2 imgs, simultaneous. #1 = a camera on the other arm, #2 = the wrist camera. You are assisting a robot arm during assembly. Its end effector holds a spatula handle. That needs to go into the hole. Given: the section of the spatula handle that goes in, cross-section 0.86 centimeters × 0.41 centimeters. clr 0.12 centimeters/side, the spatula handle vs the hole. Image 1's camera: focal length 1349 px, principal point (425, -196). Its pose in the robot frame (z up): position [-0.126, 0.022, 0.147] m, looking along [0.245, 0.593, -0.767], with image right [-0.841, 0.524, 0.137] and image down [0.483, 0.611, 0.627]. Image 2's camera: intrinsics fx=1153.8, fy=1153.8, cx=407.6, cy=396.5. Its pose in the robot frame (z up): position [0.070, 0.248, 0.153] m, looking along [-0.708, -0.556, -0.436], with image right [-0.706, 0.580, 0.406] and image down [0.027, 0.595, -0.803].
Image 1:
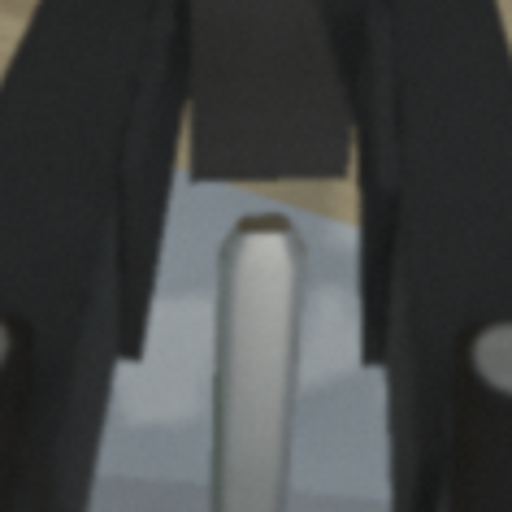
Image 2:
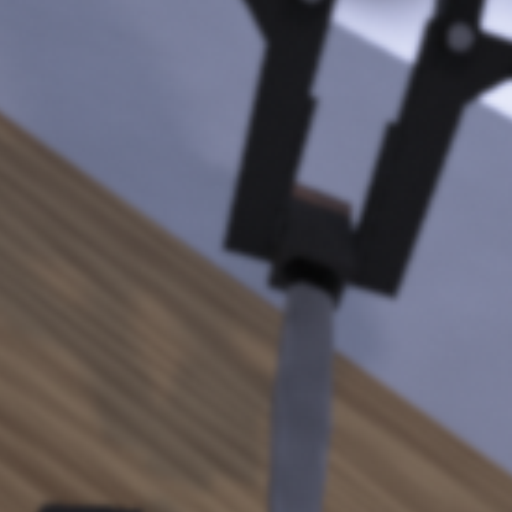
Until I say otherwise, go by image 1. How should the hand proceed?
It's lined up and straight, so slide it straight in.
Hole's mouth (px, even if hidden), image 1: (267, 140)
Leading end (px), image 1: (264, 223)
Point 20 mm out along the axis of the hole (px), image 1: (258, 285)
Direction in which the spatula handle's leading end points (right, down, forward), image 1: [0.10, -0.84, -0.53]
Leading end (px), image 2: (310, 293)
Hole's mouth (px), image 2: (310, 277)
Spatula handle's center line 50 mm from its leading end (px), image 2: (302, 406)
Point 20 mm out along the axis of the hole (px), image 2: (307, 312)
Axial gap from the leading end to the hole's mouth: 10.7 mm
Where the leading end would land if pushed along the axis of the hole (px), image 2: (311, 275)
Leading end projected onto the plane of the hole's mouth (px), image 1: (268, 143)
